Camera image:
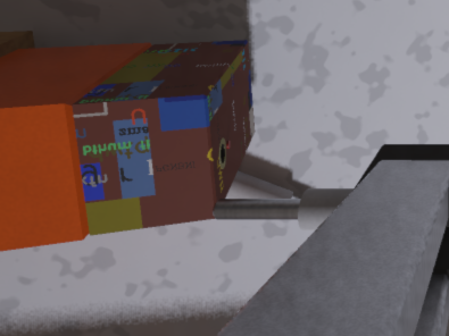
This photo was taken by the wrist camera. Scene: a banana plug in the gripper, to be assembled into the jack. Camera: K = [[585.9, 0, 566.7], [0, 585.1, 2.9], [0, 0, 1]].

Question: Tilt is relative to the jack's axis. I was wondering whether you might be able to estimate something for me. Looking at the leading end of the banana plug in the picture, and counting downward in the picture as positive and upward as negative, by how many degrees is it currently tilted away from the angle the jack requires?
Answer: -7°
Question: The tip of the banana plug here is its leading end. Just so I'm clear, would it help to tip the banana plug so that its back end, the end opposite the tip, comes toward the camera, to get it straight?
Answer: No
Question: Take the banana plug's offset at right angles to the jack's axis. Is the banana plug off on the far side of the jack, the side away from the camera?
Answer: No
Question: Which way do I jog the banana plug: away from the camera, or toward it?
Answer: away
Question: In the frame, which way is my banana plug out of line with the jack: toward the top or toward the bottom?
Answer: bottom
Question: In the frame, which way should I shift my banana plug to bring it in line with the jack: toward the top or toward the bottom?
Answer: top
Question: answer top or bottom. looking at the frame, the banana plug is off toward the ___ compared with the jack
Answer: bottom
